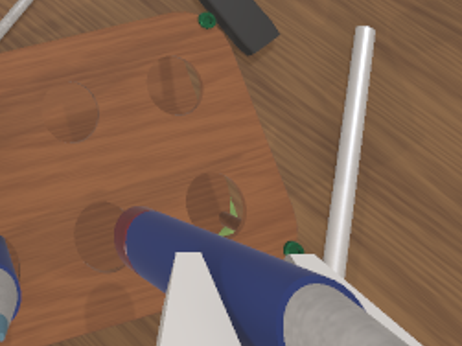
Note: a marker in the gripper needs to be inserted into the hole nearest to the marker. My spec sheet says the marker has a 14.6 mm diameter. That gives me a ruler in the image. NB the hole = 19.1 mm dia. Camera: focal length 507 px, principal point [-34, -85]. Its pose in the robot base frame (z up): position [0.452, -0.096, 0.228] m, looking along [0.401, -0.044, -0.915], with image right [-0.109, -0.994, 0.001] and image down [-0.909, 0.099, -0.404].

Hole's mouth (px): [104, 236]
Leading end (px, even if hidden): [140, 238]
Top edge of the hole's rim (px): [102, 201]
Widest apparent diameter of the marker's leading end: 59 px
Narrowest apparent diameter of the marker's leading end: 47 px
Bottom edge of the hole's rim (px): [107, 273]
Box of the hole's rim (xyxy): [74, 201, 135, 272]
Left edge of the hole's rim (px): [74, 236]
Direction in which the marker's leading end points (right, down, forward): [-0.10, 0.37, 0.92]
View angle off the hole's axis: 19°
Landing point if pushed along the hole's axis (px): [104, 209]
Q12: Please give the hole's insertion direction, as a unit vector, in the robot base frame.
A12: [0.09, 0.01, -1.00]
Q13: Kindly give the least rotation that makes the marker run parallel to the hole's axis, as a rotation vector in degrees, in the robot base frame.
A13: [-5, -2, 0]
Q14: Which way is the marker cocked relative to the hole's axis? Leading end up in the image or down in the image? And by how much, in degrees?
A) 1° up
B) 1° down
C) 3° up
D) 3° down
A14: D
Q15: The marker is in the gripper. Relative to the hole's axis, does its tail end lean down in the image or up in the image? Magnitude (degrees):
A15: Up, 3°
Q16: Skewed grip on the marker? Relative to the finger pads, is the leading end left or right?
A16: Left
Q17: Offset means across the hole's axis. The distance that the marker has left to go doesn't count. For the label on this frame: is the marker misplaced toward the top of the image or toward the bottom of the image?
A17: Top
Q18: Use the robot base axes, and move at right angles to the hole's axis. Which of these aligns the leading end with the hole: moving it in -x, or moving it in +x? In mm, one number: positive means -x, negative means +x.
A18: 7.4
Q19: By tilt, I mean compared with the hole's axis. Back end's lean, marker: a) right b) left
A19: a
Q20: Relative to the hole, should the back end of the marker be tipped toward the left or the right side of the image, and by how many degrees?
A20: Toward the left side, 4 degrees
